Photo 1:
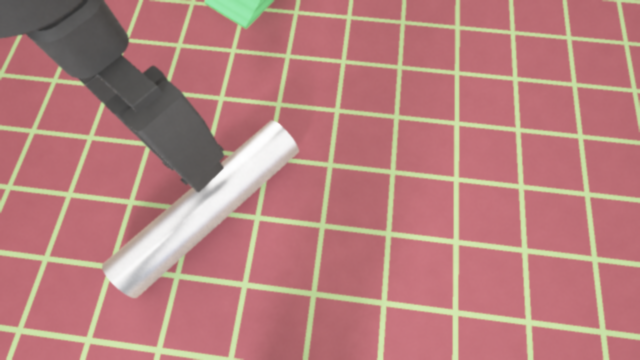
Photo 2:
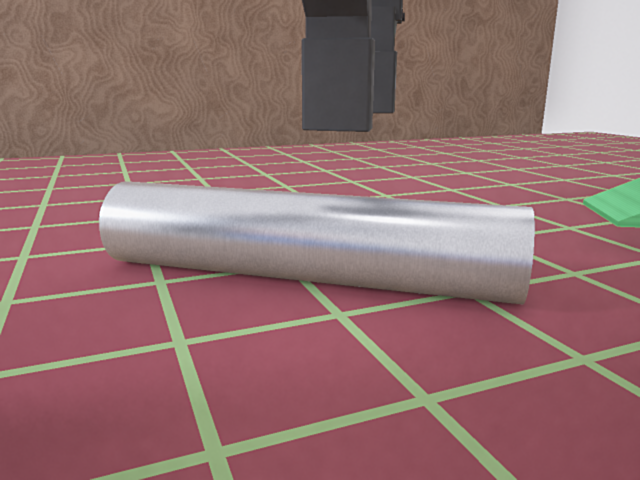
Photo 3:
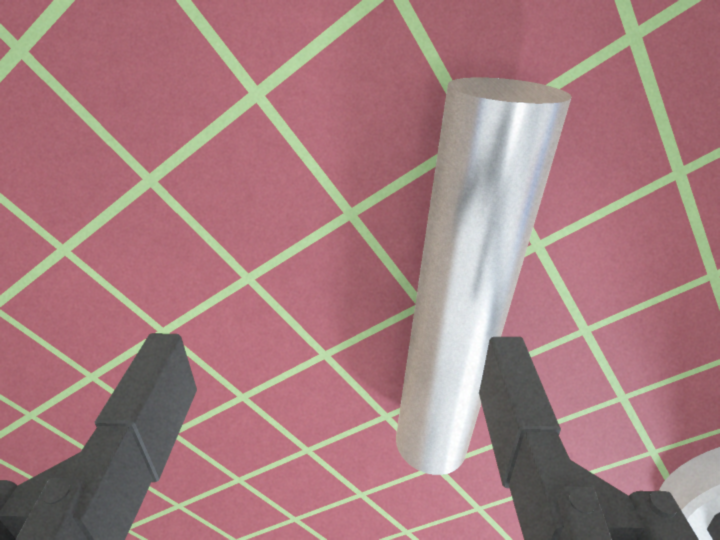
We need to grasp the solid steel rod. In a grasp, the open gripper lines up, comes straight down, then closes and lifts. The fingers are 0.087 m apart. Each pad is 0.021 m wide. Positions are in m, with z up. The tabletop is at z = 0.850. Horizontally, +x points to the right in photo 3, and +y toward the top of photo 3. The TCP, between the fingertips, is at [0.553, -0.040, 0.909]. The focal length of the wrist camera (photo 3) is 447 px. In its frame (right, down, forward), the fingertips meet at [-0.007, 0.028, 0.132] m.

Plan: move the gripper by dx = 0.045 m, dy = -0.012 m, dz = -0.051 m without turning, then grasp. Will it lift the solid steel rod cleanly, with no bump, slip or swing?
Yes
